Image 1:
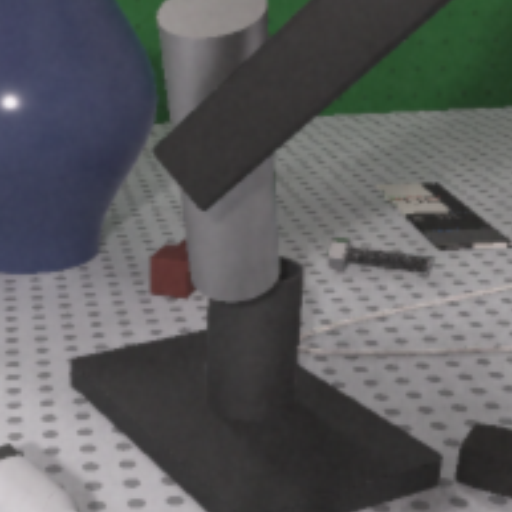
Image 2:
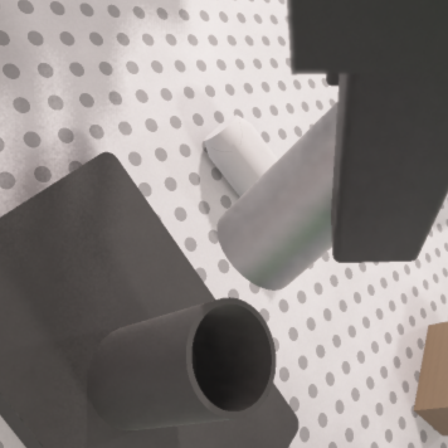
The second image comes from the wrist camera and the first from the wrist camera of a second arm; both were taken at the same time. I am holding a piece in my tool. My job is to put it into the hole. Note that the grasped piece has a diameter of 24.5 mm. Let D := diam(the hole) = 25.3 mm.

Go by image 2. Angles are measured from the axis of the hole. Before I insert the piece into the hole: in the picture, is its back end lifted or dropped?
Lifted
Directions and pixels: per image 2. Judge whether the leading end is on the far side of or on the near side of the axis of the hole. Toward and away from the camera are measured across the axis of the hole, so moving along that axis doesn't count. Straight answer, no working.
Far side
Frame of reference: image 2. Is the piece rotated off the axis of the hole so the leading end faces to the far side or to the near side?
Near side
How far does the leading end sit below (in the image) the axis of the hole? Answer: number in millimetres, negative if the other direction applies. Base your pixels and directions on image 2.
-24
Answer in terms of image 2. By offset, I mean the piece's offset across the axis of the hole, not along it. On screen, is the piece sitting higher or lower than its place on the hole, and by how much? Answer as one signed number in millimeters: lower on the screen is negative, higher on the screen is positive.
+24 mm
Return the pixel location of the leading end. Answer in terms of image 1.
(235, 271)
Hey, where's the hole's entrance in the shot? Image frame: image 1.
(256, 268)
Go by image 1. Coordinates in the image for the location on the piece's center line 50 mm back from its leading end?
(221, 115)
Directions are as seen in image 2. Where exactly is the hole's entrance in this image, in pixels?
(233, 356)
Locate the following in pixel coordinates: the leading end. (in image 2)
(255, 249)
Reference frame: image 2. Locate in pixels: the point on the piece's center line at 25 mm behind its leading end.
(320, 189)
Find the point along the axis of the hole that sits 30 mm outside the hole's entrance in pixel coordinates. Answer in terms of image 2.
(323, 337)
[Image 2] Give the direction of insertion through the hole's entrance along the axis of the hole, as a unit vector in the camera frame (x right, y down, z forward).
[-0.72, 0.33, 0.60]
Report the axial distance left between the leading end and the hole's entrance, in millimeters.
8 mm
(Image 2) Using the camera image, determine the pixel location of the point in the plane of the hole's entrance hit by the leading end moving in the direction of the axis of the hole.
(236, 255)
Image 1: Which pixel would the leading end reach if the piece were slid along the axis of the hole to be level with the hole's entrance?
(234, 297)
